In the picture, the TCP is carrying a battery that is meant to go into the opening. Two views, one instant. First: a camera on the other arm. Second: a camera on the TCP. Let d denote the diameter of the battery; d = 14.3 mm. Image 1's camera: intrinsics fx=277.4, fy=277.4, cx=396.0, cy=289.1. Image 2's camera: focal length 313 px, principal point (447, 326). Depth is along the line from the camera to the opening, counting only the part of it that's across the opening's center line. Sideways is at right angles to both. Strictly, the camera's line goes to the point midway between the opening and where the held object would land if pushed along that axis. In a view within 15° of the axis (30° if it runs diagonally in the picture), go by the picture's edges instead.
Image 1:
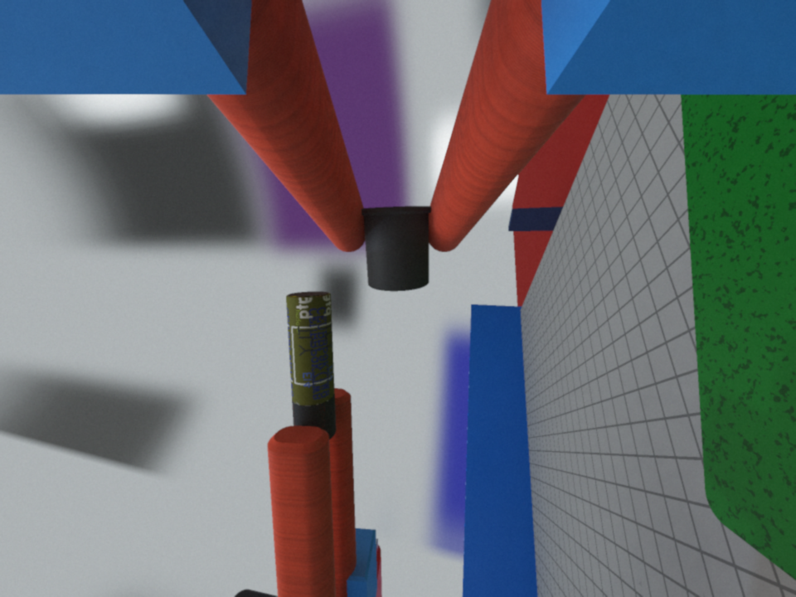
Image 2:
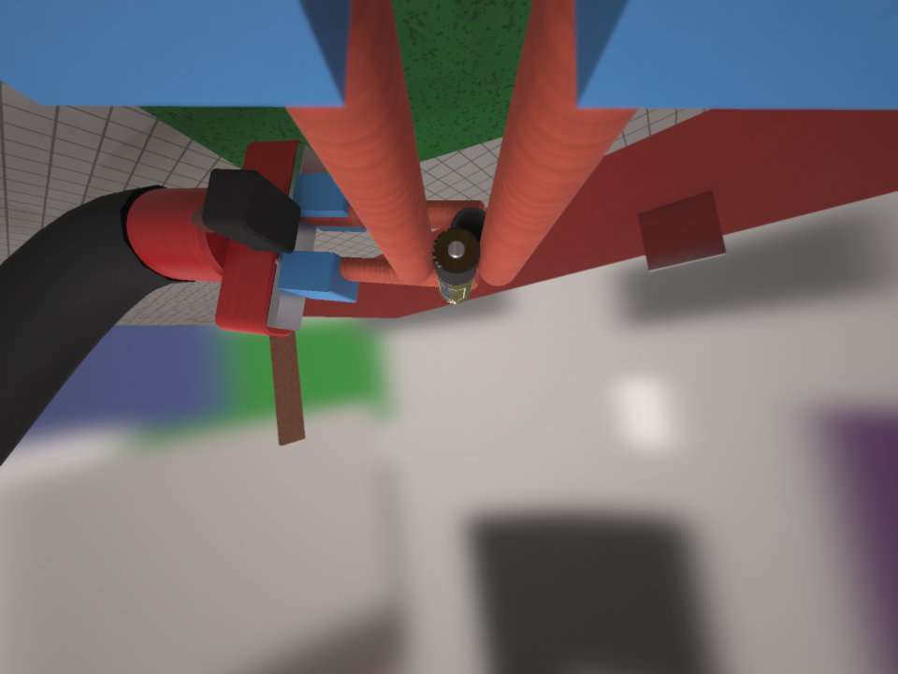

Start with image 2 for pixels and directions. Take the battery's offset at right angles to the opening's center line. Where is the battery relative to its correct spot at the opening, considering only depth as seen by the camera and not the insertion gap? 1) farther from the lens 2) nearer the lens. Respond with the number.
2
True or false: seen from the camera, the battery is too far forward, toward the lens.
True
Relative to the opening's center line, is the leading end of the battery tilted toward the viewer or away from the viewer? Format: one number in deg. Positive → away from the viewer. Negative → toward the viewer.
5
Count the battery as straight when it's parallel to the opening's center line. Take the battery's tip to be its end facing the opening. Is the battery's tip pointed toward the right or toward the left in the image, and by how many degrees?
Toward the right, 8°
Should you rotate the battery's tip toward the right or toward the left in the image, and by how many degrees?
Toward the left, 8°
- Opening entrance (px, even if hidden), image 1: (398, 283)
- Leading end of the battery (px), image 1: (308, 293)
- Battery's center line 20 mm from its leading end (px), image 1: (311, 351)
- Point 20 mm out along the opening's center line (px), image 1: (400, 336)
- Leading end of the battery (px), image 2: (455, 288)
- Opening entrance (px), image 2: (473, 228)
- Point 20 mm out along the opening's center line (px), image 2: (483, 208)
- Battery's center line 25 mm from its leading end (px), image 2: (455, 273)
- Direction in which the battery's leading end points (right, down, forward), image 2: [0.02, 0.10, 0.99]
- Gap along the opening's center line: 1.1 mm
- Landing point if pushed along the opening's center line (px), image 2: (455, 289)
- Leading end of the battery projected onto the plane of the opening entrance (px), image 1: (308, 290)
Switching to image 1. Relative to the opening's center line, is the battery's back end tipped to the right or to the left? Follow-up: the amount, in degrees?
3° left
